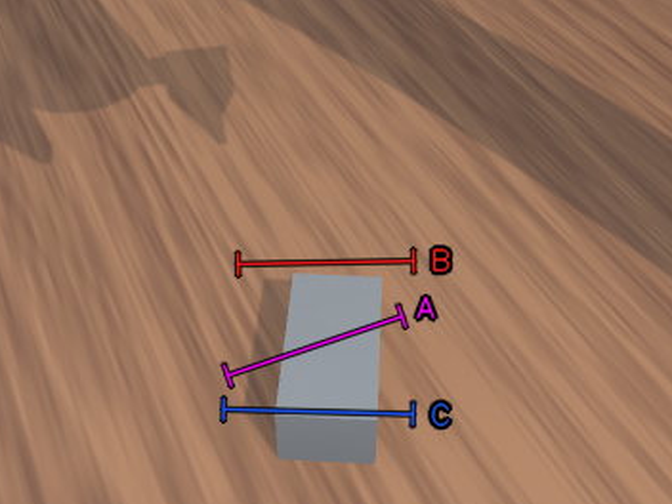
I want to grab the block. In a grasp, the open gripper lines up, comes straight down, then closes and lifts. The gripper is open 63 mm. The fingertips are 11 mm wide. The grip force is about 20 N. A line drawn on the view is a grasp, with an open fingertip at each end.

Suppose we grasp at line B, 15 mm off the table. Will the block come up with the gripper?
No.
